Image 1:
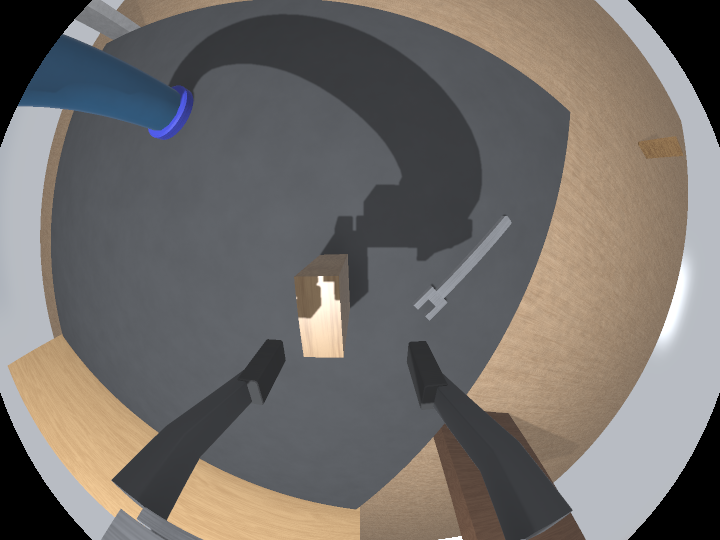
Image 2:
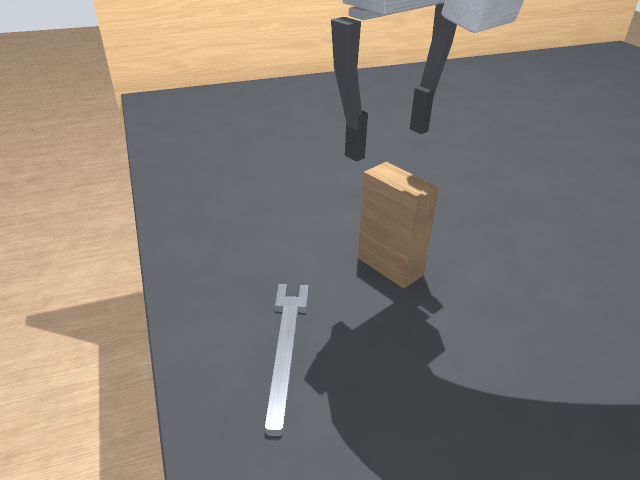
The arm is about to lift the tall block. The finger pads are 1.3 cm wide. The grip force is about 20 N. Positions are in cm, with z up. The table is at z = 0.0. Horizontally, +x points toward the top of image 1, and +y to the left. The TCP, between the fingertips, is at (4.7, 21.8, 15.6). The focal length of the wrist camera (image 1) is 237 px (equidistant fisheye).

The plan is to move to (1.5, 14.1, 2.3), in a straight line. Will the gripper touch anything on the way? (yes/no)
yes

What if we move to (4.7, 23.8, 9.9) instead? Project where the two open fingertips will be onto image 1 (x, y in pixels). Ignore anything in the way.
(281, 314) and (369, 315)

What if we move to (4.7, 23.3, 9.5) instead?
(289, 312) and (376, 313)

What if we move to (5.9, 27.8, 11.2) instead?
(230, 302) and (316, 306)

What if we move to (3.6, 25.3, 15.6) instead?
(237, 359) and (347, 367)
